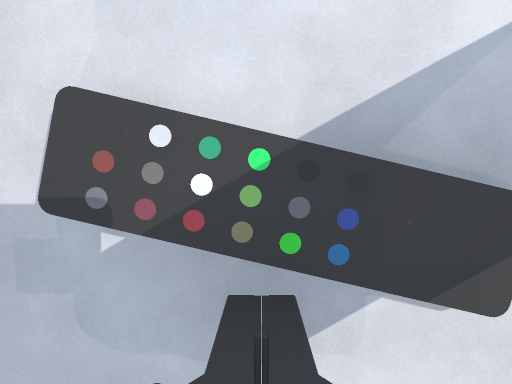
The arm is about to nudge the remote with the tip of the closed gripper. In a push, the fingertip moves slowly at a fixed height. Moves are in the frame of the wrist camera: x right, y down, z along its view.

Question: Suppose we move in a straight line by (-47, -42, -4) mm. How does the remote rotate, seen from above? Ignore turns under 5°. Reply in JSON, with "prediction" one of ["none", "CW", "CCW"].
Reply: {"prediction": "CW"}

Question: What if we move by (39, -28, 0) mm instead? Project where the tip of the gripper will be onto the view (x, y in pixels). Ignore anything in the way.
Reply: (374, 240)
